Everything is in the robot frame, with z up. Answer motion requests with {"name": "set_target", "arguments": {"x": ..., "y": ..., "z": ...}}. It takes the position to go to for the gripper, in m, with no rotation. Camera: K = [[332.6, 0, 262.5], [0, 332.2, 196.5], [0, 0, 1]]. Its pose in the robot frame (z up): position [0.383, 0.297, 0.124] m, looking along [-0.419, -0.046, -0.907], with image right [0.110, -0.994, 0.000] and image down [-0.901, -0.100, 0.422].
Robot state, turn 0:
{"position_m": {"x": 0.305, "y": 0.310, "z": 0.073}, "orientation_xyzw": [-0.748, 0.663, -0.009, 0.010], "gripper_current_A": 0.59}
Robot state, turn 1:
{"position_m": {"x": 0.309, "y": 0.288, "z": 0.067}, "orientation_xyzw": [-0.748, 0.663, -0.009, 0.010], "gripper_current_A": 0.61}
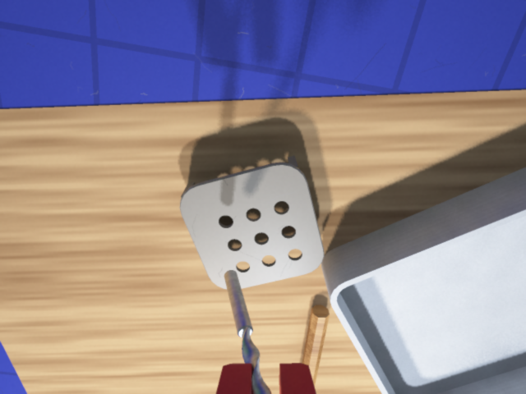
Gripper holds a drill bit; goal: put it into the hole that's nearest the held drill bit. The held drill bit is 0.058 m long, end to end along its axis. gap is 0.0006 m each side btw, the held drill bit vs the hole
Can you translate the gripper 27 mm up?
{"name": "set_target", "arguments": {"x": 0.309, "y": 0.288, "z": 0.094}}
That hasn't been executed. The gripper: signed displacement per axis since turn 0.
{"x": 0.004, "y": -0.022, "z": -0.006}
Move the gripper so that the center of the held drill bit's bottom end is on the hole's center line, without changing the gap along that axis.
{"name": "set_target", "arguments": {"x": 0.308, "y": 0.288, "z": 0.067}}
